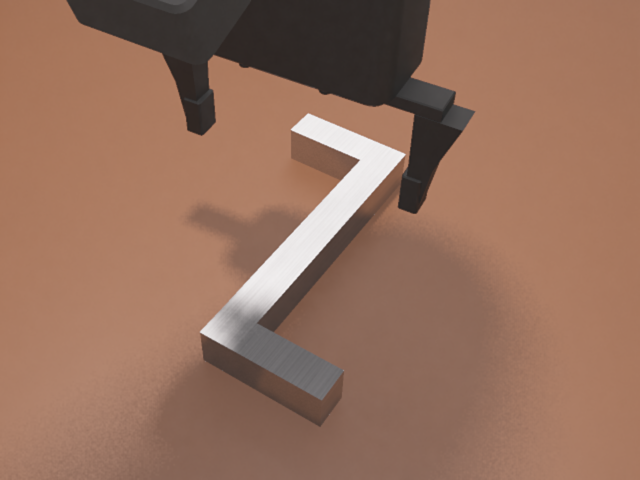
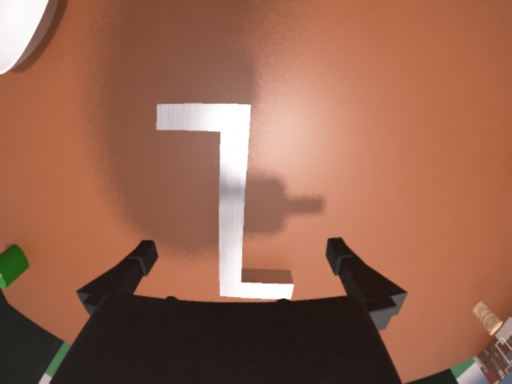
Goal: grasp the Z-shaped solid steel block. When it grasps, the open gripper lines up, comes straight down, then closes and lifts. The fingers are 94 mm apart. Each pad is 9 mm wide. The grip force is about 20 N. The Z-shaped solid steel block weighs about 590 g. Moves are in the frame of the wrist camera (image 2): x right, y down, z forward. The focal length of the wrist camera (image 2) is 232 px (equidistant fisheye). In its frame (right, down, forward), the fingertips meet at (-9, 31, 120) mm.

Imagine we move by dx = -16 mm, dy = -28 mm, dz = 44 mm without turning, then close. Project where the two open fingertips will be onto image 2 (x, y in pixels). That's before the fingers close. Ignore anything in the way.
(159, 197) and (286, 194)

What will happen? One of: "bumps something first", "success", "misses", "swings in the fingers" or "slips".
success
